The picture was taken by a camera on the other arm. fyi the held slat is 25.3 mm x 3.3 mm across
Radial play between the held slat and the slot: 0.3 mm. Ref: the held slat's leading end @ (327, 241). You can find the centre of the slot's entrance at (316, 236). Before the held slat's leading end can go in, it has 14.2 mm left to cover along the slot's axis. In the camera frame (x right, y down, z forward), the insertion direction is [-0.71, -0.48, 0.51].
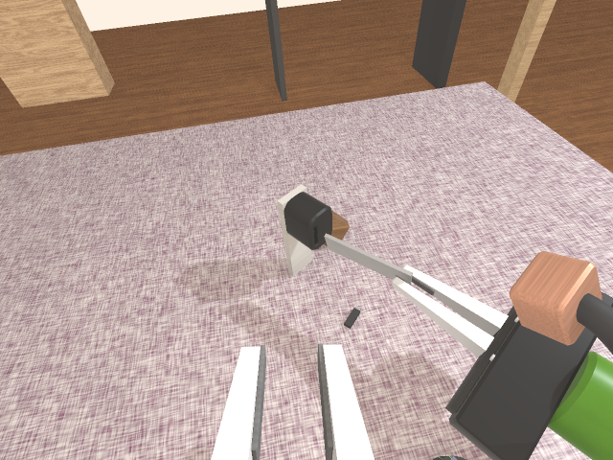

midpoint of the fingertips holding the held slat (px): (398, 274)
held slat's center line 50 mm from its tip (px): (375, 263)
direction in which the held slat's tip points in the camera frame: [-0.82, -0.38, 0.44]
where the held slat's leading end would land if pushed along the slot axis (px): (316, 234)
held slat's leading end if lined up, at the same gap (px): (327, 243)
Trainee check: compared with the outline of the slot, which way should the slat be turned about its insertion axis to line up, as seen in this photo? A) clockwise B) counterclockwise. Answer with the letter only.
A
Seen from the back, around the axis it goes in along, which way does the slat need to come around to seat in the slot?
Clockwise
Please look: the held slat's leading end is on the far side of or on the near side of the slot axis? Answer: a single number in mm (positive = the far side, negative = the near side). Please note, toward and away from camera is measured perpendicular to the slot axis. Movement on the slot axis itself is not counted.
-2.3
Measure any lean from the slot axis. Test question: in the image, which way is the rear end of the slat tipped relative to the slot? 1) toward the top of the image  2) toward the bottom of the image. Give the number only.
1
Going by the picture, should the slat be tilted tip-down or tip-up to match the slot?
tip-up
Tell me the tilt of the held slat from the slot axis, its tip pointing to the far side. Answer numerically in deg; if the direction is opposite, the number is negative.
-4
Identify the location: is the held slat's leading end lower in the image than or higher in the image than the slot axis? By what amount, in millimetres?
higher, 1.5 mm
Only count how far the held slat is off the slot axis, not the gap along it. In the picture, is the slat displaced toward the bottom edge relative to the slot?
No
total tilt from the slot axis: 9°
